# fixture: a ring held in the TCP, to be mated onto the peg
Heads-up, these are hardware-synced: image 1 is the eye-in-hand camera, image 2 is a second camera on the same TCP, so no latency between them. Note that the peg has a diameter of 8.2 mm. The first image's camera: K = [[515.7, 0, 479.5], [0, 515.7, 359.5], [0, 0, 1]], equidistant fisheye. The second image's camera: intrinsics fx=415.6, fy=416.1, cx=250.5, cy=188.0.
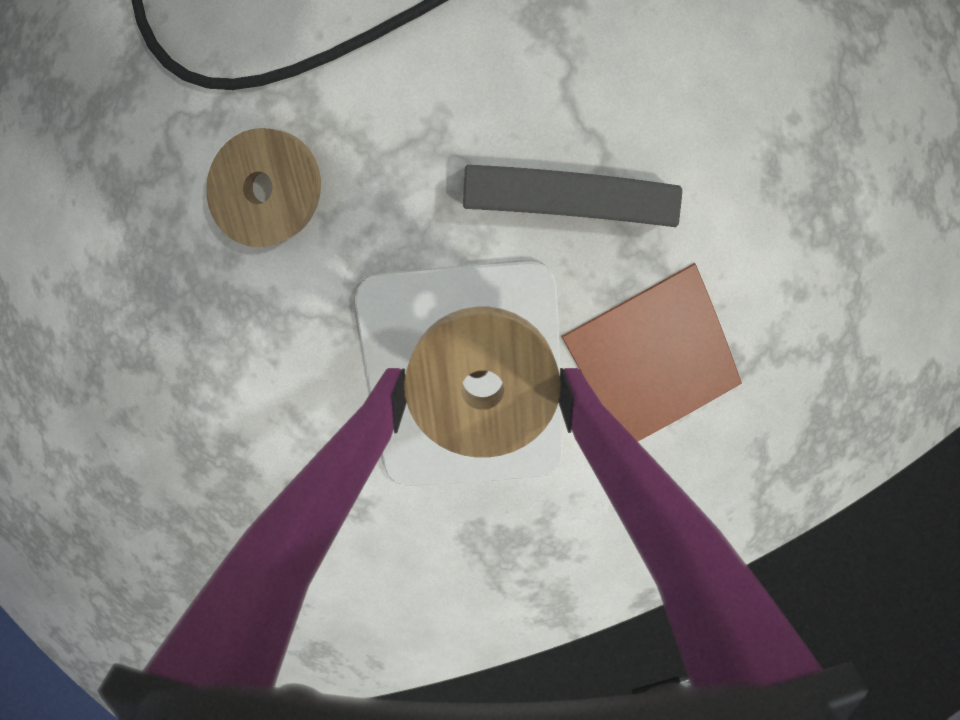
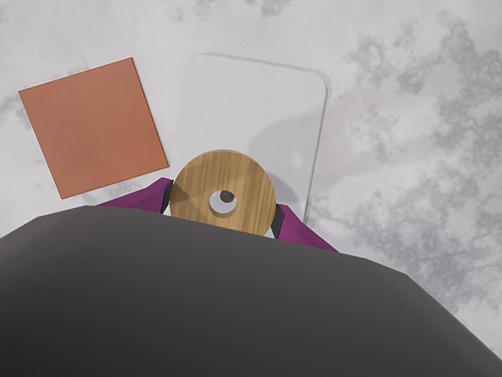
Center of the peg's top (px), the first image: [476, 368]
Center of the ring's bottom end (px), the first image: [482, 378]
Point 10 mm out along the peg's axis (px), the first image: [476, 379]
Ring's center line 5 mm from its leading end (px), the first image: [482, 384]
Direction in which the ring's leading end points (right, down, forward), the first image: [0.00, -0.35, 0.94]
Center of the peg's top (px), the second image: [227, 195]
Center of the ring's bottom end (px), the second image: [223, 199]
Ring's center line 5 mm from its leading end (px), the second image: [223, 202]
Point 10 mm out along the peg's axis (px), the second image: [227, 200]
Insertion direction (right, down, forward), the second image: [-0.06, -0.19, 0.98]
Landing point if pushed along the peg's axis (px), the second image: [223, 195]
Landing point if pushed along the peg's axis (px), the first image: [482, 367]
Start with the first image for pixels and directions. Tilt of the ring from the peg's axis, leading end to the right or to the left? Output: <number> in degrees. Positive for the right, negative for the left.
-0.1
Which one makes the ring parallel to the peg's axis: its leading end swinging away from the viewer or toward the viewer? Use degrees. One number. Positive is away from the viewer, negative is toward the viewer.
0.1
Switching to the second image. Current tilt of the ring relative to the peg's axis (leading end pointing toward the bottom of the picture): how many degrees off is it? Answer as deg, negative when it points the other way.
0.1
